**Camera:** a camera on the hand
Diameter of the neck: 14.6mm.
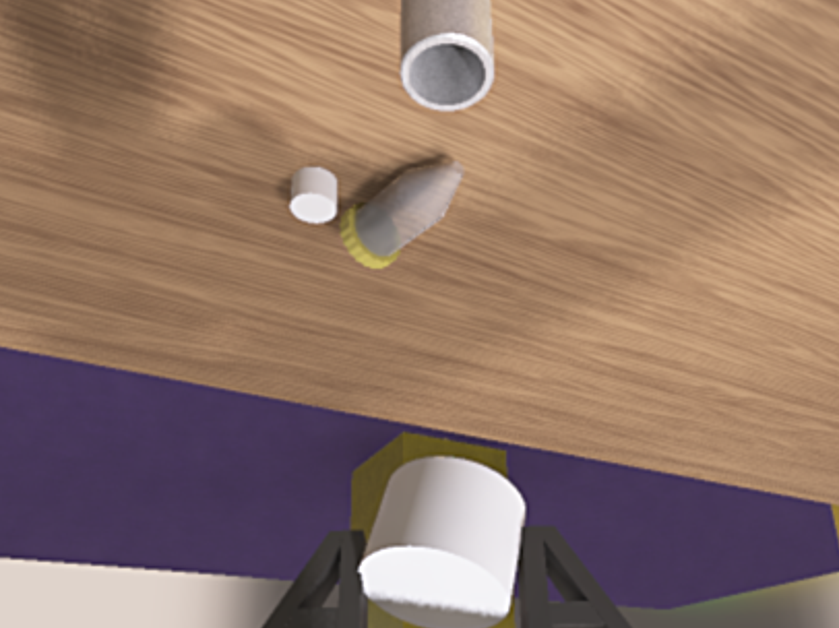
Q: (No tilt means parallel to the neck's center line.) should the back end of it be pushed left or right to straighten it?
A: right
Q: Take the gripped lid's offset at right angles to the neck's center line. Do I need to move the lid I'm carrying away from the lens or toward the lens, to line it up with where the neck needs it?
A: I need to move it toward the lens.
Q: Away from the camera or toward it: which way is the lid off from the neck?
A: away
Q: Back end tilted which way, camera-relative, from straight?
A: Toward the camera.
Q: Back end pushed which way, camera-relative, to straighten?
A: Away from the camera.
